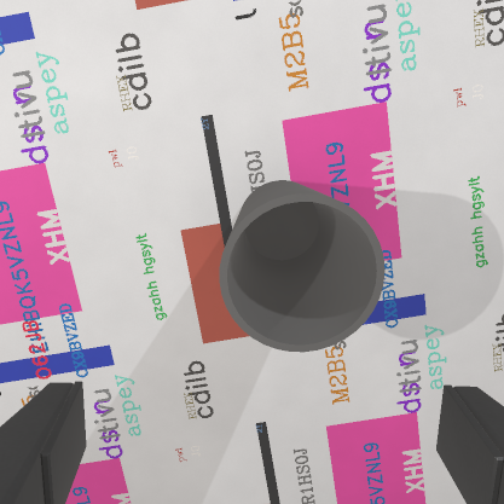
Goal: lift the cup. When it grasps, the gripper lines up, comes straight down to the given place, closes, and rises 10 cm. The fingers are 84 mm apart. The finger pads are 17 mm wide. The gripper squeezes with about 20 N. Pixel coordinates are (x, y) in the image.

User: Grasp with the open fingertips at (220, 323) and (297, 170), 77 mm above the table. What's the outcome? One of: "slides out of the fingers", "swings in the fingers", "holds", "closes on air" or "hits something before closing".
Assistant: holds
